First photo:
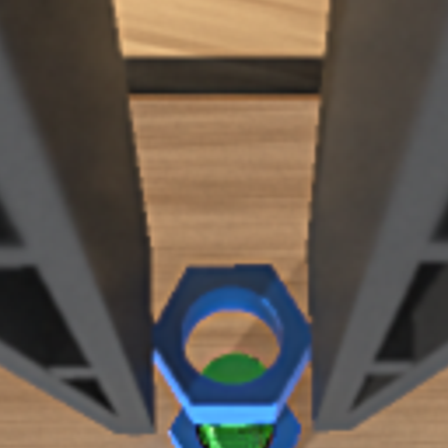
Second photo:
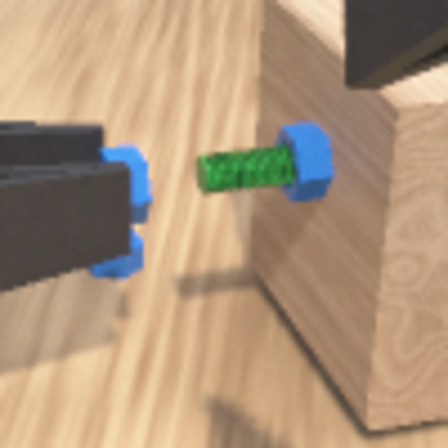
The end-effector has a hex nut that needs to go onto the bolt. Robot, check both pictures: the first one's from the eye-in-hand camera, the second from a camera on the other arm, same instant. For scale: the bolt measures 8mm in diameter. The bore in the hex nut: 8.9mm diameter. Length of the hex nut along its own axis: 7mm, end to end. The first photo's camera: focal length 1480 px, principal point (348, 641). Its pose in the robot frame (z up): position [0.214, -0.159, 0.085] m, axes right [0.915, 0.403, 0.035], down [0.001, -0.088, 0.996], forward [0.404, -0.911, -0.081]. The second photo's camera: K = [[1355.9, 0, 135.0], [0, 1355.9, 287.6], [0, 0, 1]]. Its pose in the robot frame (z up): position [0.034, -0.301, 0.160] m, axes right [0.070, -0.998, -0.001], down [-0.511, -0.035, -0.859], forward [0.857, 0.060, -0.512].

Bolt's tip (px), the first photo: (235, 389)
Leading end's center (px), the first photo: (232, 356)
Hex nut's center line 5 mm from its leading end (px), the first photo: (232, 341)
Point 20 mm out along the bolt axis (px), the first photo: (235, 331)
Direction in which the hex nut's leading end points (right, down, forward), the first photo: [-0.07, 0.08, 0.99]
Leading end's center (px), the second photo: (141, 183)
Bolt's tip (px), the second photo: (200, 175)
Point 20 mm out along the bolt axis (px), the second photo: (97, 188)
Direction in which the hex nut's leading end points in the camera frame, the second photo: [0.96, -0.14, 0.23]
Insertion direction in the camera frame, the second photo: [0.96, -0.14, 0.23]
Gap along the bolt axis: 12 mm
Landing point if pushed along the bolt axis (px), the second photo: (201, 176)
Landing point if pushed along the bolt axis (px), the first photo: (232, 388)
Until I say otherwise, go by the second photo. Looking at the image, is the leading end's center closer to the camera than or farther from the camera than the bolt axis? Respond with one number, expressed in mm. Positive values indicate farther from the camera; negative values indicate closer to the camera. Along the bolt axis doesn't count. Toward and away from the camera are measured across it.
0
